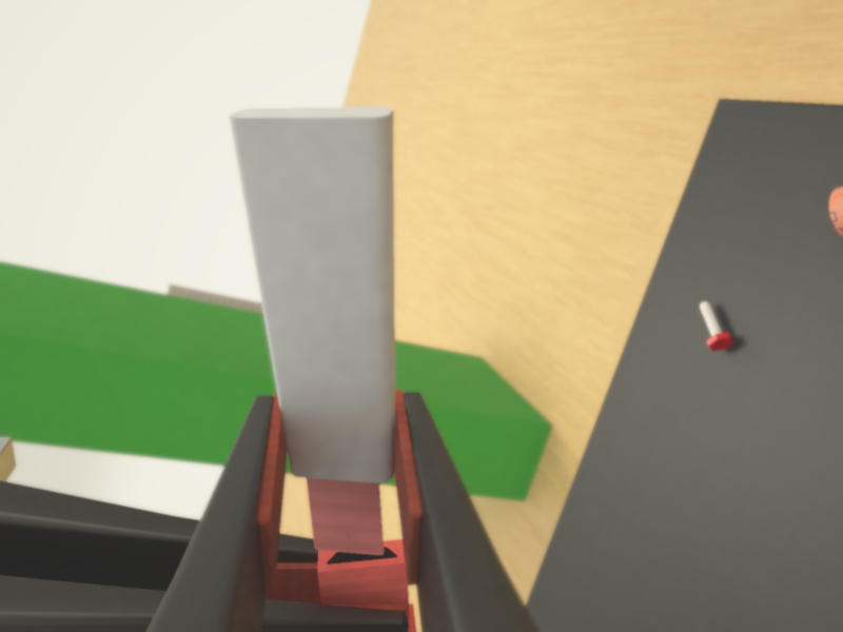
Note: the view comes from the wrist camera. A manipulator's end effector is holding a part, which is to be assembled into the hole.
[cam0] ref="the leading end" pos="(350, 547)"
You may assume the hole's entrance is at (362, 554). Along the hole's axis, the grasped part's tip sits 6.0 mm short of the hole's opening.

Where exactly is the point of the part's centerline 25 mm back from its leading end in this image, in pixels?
(341, 449)

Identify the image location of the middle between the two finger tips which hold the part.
(339, 421)

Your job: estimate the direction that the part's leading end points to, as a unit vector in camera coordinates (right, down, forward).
[0.03, 0.90, 0.43]

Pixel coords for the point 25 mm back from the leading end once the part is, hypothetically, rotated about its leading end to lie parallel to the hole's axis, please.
(341, 449)

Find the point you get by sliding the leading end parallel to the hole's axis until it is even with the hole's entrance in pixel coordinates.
(352, 568)

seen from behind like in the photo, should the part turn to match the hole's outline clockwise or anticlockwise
anticlockwise

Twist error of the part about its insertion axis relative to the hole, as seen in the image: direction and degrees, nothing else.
clockwise 14°

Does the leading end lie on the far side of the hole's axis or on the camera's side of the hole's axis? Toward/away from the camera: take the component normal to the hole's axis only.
Camera's side

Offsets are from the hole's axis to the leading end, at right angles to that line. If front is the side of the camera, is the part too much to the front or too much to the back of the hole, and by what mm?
Too much to the front, 4 mm.

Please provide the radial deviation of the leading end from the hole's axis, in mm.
4
